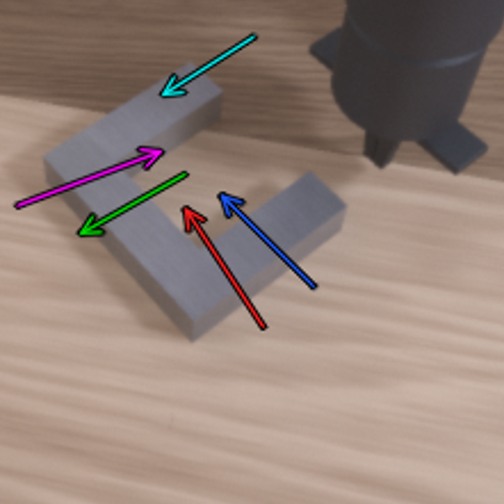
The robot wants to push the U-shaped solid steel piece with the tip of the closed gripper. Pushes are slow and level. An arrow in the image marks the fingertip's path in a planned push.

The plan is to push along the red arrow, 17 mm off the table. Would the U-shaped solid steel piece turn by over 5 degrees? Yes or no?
No
